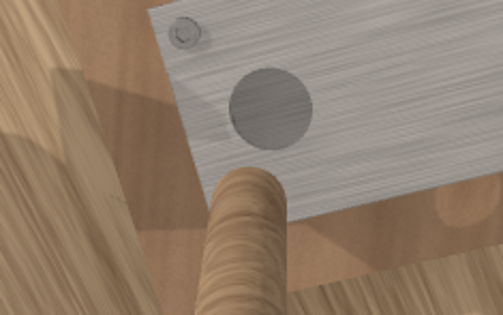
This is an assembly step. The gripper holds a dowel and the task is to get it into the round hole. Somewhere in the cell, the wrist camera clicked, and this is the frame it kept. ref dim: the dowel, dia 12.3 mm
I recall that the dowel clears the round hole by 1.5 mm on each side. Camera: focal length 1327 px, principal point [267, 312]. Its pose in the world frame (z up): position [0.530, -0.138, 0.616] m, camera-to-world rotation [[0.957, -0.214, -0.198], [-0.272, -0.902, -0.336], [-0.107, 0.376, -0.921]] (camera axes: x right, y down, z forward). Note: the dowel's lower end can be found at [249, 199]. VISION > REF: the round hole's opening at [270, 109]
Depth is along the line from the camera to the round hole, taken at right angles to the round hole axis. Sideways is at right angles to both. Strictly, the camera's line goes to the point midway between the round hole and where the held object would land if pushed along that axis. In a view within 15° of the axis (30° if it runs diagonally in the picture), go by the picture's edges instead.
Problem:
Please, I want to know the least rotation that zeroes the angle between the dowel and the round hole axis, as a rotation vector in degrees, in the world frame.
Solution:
[-3, -5, 0]
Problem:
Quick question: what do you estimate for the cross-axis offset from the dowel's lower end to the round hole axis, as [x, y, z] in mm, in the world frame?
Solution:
[2.6, 7.6, 0.0]
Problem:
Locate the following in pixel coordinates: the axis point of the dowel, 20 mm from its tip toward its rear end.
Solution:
[246, 244]
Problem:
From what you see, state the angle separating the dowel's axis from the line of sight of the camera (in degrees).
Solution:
19
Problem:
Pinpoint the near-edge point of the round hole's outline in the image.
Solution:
[286, 71]
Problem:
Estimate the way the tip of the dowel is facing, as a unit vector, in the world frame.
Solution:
[-0.08, 0.06, -0.99]
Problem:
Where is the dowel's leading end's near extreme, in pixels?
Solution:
[260, 173]
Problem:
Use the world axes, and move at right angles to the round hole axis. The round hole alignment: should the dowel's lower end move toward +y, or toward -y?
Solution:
+y
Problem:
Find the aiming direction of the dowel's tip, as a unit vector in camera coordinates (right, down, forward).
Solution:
[0.01, -0.41, 0.91]
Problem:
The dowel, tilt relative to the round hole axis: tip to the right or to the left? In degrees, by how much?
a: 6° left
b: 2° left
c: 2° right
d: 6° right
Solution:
a
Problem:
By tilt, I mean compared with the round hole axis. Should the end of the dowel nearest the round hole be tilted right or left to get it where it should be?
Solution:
right
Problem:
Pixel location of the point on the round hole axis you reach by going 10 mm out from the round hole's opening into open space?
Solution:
[264, 123]
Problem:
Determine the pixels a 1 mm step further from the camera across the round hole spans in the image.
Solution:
5.4
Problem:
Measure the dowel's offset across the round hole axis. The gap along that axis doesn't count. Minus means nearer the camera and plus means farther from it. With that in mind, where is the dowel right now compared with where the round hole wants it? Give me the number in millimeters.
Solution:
+7.6 mm
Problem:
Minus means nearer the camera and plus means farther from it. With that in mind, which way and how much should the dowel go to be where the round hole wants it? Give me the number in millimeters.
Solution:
-7.6 mm
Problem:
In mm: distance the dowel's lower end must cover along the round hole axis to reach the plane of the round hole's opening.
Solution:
Hard to tell from nearly end-on: about 22 to 47 mm. A side view would help.
